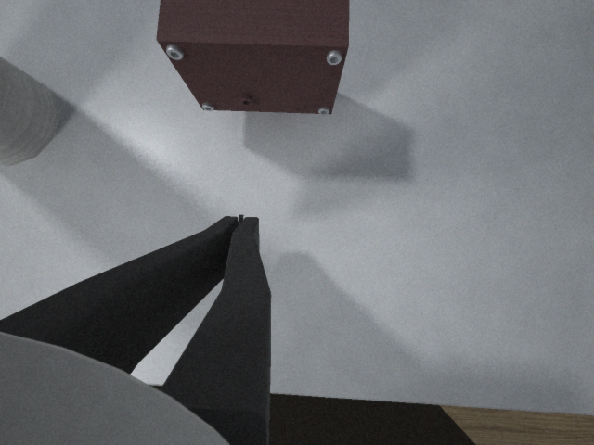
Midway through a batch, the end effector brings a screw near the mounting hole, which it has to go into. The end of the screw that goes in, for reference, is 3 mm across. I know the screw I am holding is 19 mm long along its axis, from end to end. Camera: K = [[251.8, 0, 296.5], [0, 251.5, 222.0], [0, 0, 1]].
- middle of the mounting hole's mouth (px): (246,103)
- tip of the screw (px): (241,214)
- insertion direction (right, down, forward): [0.03, -0.99, 0.11]
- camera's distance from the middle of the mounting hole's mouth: 16.3 cm
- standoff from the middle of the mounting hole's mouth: 64.8 mm
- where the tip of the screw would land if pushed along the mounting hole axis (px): (247,105)
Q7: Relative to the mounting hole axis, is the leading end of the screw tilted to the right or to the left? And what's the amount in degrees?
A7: Hard to tell from this view: somewhere between 27 degrees left and 6 degrees right. I'd look again from closer, or from another side.
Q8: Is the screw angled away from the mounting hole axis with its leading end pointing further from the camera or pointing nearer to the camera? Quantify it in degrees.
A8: Unclear from this view: probably between 38 degrees nearer and 10 degrees further. I'd look again from closer, or from another side.
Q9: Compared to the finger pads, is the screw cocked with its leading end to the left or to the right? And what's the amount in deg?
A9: Unclear from this view: somewhere between 25 degrees left and 7 degrees right. A closer look or another angle would help.
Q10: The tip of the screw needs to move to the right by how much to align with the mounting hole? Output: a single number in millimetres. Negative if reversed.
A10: -0.8
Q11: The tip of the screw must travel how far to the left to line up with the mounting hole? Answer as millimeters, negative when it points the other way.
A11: 0.8
